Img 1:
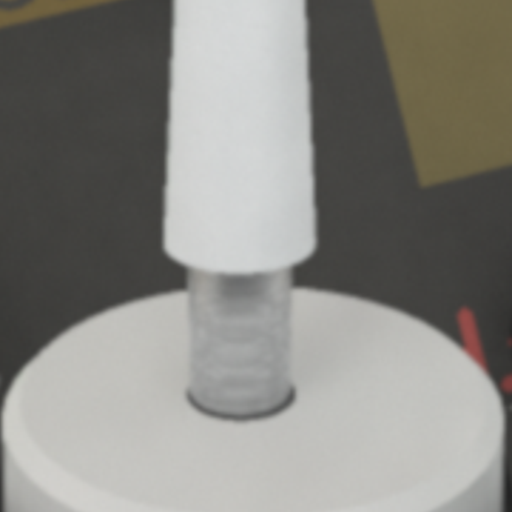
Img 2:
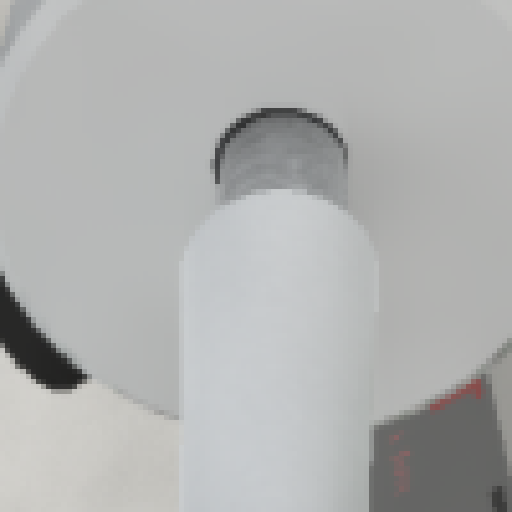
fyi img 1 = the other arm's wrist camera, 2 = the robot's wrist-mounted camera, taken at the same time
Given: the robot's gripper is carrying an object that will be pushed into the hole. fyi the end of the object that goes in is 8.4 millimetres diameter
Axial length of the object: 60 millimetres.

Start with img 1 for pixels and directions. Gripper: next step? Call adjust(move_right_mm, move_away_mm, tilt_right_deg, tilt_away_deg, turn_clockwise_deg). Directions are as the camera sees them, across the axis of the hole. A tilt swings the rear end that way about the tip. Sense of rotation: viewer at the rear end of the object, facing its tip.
adjust(0.1, -0.1, 0, 0, 0)
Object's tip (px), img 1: (239, 390)
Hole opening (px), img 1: (241, 393)
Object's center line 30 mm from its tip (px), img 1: (239, 30)
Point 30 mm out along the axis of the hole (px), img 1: (241, 32)
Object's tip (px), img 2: (283, 167)
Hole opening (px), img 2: (281, 166)
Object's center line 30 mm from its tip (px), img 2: (275, 457)
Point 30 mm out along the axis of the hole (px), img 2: (272, 455)
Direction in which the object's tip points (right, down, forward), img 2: [0.00, -0.31, 0.95]
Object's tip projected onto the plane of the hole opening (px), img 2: (283, 166)
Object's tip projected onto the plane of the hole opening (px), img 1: (239, 392)

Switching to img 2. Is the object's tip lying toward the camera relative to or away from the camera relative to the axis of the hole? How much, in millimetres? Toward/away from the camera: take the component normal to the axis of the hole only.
0 mm
